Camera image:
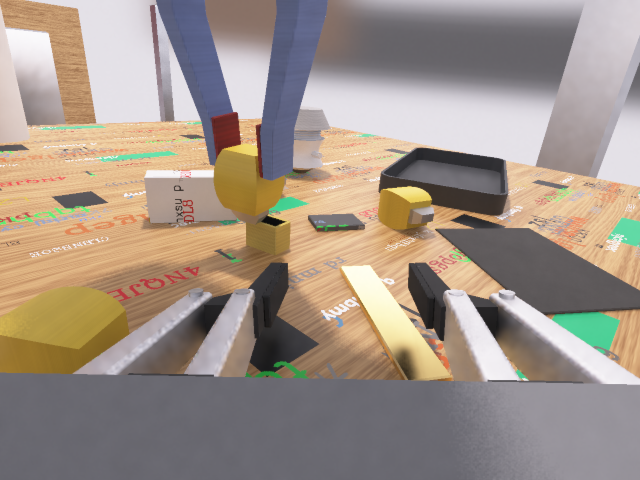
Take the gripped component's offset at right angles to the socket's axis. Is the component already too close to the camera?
Yes
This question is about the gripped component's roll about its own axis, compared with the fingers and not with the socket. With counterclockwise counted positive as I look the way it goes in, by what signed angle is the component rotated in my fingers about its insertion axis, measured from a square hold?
6°
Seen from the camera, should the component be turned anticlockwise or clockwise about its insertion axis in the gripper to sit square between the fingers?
Clockwise
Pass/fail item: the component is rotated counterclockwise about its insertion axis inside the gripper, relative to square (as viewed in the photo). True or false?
True
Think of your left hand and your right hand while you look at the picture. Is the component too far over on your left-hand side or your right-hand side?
It's too far over on the left-hand side.
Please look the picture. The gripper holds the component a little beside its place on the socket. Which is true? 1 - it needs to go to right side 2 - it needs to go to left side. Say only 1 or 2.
1
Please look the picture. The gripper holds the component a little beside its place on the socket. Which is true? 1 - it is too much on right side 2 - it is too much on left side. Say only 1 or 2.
2
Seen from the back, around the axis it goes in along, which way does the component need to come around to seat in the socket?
Clockwise
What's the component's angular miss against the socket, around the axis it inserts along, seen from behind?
6 degrees counterclockwise
